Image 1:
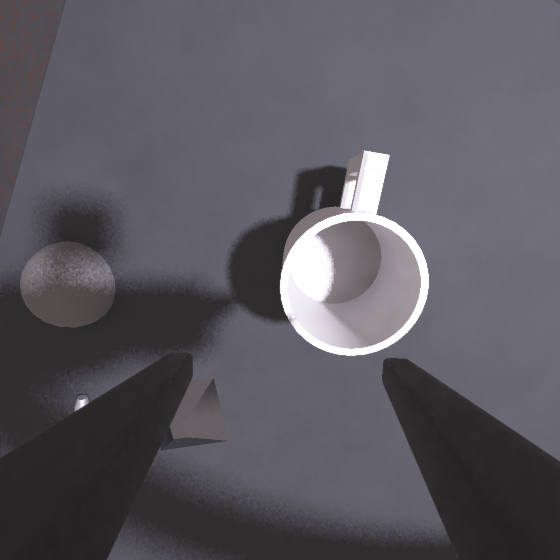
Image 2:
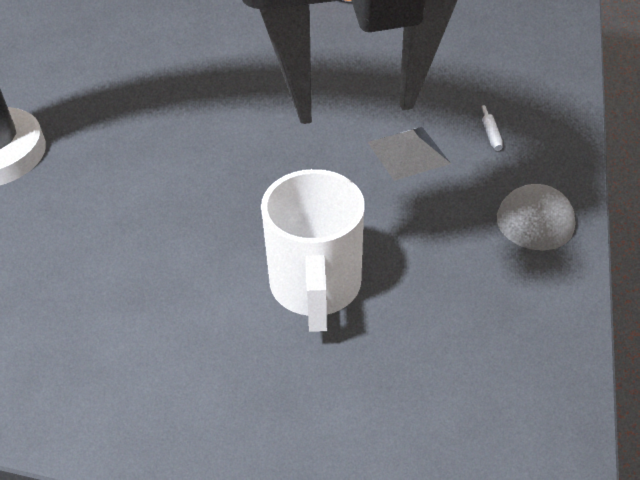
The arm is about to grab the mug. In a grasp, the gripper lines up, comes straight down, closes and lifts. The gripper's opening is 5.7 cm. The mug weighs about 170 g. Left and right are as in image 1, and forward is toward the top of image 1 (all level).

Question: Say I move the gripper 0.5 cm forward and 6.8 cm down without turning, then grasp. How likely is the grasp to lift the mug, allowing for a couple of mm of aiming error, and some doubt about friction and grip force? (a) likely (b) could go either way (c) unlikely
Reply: b
